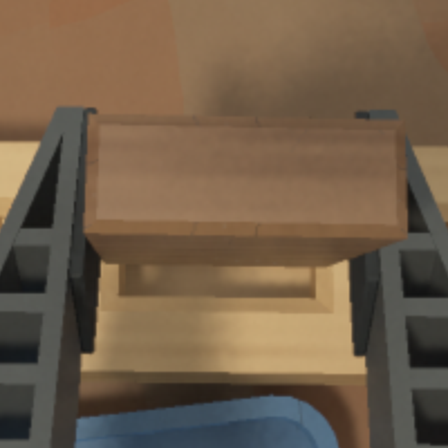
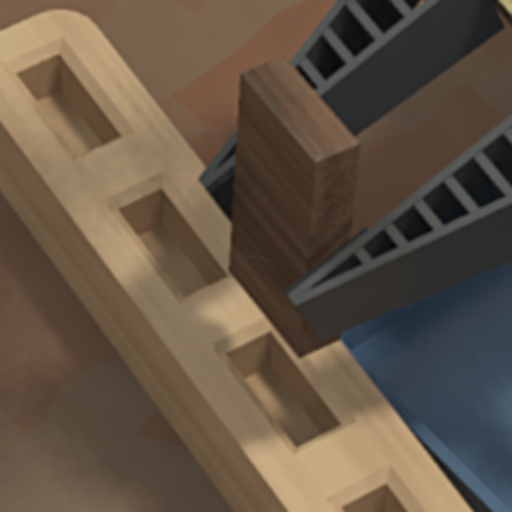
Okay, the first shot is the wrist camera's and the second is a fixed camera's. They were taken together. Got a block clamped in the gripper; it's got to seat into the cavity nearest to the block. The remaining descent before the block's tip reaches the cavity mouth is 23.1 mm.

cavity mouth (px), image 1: (217,255)
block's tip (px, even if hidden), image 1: (216,225)
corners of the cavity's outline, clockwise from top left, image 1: (119,214), (316,217), (317,296), (116,294)
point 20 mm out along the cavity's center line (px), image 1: (216,230)
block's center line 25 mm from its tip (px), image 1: (228,205)
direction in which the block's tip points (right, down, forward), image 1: [-0.05, 0.26, 0.96]
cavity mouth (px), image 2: (283,382)
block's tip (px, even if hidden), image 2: (284,308)
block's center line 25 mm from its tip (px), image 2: (291,212)
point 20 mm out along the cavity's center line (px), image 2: (283,318)
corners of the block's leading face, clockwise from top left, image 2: (235,275), (268,261), (333,341), (300,356)
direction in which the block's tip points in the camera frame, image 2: [-0.07, 0.67, 0.74]
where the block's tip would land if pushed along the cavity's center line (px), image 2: (283,383)
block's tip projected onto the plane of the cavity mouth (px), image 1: (216,255)
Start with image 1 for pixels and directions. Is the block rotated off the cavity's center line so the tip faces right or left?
left
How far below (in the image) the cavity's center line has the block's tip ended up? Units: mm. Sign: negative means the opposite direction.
0.0
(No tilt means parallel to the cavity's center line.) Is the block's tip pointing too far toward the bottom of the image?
No
